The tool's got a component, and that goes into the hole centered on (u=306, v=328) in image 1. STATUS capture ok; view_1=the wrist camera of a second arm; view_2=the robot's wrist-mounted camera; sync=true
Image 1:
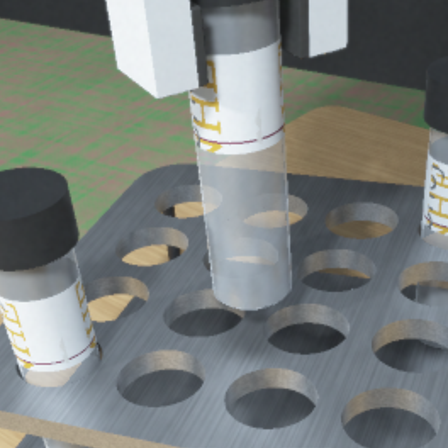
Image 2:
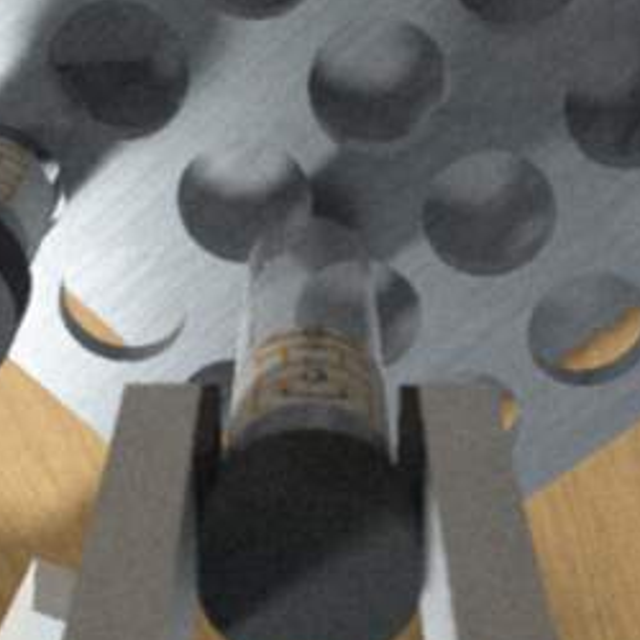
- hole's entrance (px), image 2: (357, 318)
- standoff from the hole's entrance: 8.2 mm
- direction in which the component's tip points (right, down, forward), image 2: [0.00, -0.50, 0.87]
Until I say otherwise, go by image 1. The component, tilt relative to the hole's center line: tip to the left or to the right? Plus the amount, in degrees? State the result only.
right, 0.5 degrees
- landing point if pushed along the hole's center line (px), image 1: (254, 315)
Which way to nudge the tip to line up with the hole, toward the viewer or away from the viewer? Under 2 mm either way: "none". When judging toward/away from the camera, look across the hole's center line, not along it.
toward
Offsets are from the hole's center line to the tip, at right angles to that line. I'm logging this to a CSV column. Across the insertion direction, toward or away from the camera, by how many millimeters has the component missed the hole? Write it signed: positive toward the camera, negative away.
-7.1
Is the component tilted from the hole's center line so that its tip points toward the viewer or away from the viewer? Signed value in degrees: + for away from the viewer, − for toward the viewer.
-1.1
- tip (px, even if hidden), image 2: (309, 272)
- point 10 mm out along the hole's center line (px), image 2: (359, 345)
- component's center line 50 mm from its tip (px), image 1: (236, 98)
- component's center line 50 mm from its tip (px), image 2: (309, 424)
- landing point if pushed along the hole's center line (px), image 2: (309, 252)
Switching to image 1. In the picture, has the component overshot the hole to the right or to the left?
It has overshot to the left.
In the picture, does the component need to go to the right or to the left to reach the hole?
It needs to go to the right.
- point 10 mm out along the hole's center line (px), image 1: (305, 296)
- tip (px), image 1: (252, 290)
